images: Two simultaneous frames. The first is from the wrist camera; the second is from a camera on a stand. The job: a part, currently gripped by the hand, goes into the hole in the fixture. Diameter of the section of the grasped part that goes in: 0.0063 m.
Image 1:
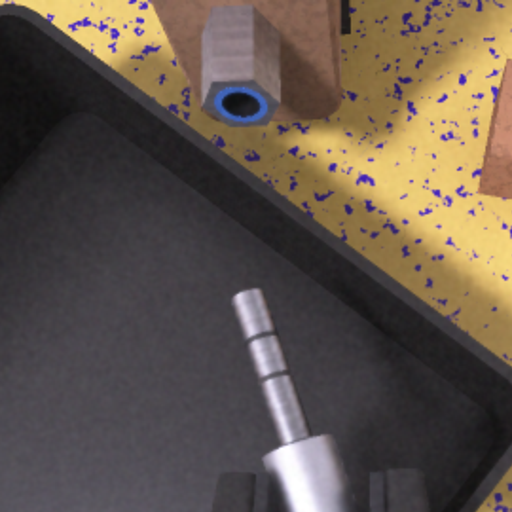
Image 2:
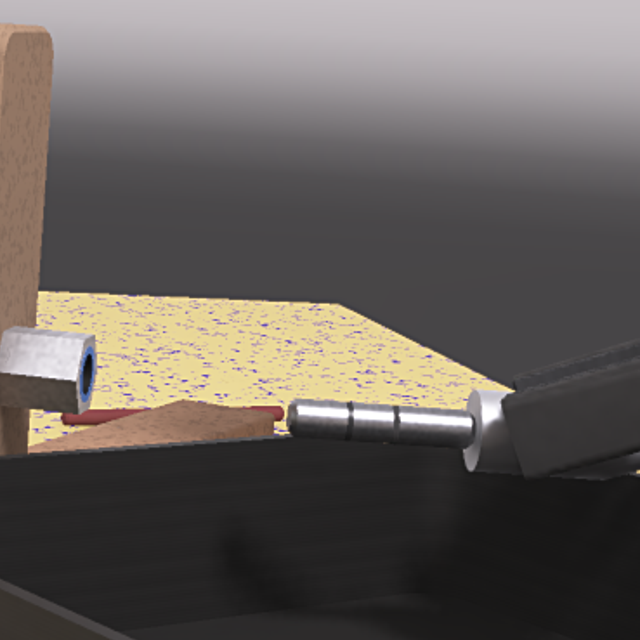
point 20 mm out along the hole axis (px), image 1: x=241, y=210
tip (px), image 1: x=246, y=292
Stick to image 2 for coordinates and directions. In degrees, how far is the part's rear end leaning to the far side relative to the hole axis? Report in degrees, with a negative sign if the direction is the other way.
18
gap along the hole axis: 0.0340 m
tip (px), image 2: x=288, y=417
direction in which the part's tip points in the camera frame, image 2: [-1.00, -0.07, -0.03]
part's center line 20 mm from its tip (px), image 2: x=411, y=425
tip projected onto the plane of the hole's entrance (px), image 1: x=245, y=116
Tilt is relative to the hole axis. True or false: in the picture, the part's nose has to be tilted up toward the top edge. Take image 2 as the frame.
True
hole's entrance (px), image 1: x=241, y=105
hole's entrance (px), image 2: x=87, y=374
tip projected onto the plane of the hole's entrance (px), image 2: x=85, y=394
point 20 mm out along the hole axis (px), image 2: x=205, y=387
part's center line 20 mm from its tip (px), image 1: x=280, y=394
